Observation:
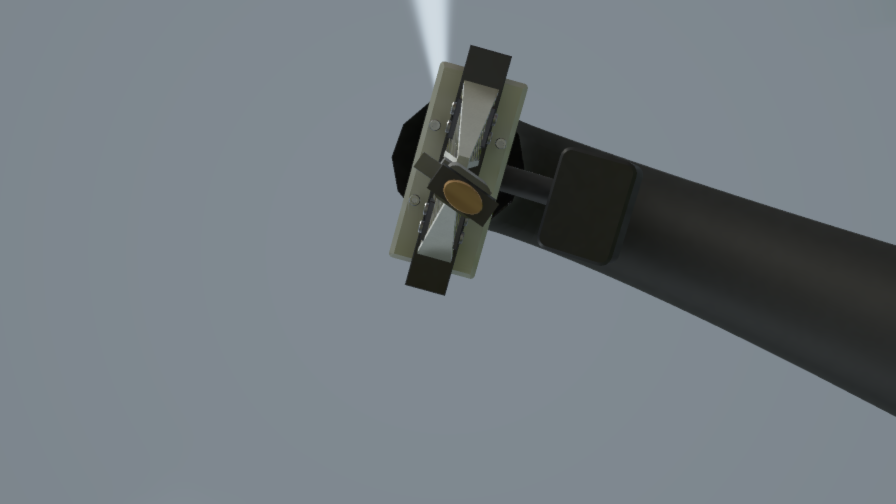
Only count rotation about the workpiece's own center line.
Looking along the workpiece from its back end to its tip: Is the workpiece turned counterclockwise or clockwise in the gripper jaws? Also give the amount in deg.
20° counterclockwise
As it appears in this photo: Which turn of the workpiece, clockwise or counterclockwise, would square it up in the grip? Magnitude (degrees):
20° counterclockwise
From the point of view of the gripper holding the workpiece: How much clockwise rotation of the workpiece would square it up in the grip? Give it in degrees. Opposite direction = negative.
20
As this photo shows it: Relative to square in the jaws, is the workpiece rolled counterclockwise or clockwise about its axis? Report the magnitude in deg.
20° clockwise
